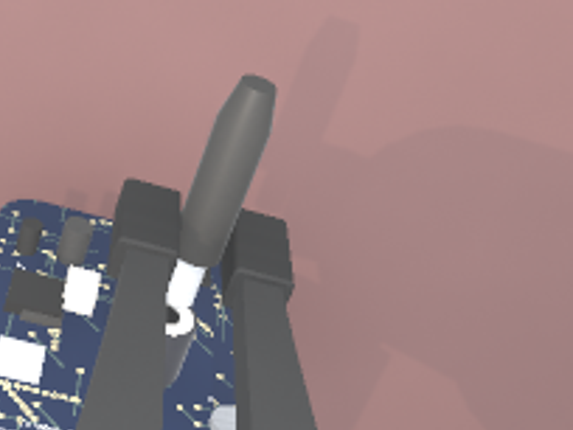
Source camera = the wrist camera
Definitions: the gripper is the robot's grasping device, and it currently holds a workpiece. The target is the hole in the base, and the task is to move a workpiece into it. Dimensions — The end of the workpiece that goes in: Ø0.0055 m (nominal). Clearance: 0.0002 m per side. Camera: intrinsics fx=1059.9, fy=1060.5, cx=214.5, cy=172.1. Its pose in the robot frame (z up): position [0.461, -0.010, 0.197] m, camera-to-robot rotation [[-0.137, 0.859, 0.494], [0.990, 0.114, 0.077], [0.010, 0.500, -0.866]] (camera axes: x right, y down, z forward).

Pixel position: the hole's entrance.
(164, 314)

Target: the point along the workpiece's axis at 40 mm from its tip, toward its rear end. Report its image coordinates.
(250, 105)

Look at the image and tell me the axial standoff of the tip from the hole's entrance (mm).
5 mm

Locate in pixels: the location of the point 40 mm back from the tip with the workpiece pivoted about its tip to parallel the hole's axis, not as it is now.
(250, 105)

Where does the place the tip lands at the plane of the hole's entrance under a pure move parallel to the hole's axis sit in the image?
(168, 321)

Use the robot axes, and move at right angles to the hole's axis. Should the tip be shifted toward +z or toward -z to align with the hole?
-z

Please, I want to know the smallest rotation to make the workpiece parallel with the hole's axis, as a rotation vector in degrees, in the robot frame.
[0, 0, 0]

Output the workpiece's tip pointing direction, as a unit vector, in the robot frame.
[0.98, -0.18, 0.00]

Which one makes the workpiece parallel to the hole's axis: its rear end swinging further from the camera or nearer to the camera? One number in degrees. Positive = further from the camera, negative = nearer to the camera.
0

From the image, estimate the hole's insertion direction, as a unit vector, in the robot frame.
[0.98, -0.18, 0.00]

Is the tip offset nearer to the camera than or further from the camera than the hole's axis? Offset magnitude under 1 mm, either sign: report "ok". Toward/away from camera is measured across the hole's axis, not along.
Nearer

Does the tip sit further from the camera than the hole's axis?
No
